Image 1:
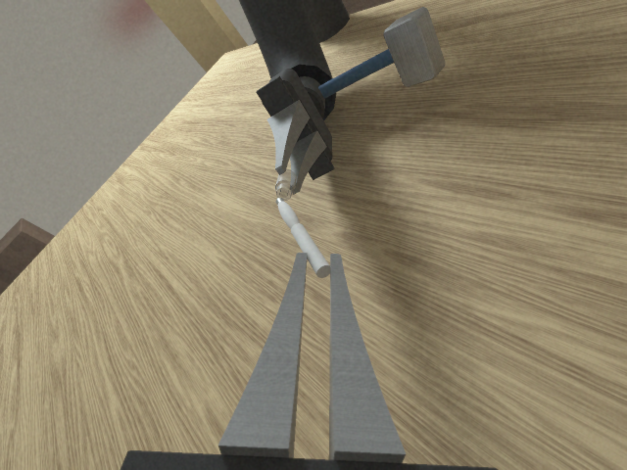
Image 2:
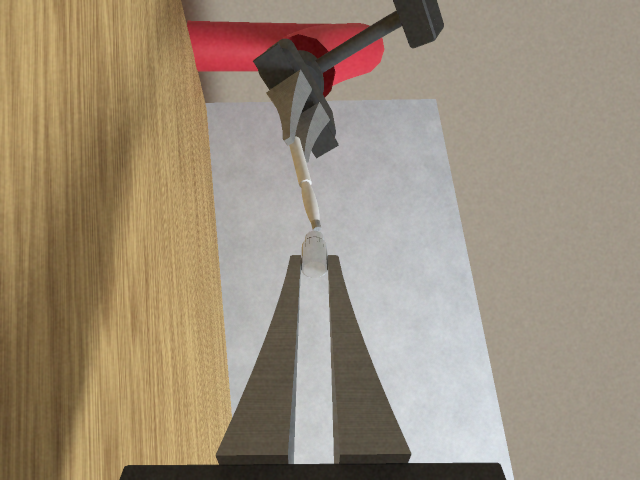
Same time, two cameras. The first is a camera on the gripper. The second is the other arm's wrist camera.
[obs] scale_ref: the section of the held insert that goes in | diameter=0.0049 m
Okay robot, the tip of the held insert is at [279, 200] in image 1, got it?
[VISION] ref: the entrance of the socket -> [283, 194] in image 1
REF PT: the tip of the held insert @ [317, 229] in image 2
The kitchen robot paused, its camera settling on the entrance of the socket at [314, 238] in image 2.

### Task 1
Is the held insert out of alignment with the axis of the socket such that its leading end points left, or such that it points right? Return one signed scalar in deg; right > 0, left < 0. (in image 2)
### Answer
12
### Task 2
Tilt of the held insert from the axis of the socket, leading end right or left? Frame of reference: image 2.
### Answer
right
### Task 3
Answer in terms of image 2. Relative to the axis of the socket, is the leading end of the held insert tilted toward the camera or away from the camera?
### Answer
away
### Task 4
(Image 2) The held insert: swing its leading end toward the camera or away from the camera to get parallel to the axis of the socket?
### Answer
toward
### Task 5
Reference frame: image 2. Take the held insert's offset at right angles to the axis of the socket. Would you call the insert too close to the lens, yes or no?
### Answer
No
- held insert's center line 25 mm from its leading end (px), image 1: [293, 222]
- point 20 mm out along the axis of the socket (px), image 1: [280, 211]
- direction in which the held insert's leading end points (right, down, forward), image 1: [-0.37, -0.55, 0.75]
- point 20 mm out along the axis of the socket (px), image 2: [314, 216]
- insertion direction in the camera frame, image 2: [0.01, 0.61, -0.79]
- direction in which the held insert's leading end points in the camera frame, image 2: [0.22, 0.83, -0.51]
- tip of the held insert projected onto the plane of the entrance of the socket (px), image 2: [317, 239]
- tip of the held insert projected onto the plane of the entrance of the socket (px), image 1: [281, 193]
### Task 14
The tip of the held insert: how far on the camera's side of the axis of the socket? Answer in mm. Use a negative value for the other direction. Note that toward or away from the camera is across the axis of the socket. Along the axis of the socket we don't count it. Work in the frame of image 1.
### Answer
0.3
